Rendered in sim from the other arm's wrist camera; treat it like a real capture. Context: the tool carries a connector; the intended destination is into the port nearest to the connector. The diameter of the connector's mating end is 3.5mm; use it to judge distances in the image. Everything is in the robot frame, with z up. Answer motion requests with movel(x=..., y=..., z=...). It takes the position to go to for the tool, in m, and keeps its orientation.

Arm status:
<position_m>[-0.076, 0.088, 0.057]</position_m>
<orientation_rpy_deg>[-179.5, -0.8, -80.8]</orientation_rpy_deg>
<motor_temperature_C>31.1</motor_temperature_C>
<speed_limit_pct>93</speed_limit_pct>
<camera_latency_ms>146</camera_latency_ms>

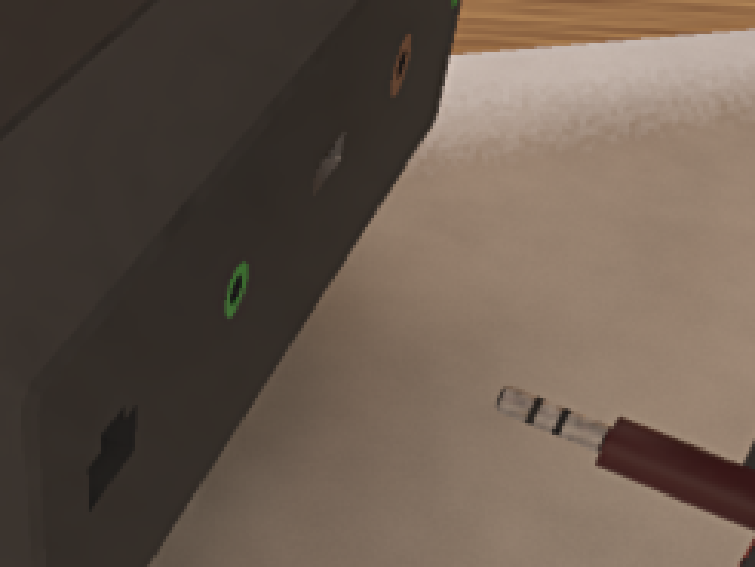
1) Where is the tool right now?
[-0.076, 0.088, 0.057]

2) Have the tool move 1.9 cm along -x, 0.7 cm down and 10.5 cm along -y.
movel(x=-0.095, y=-0.017, z=0.050)
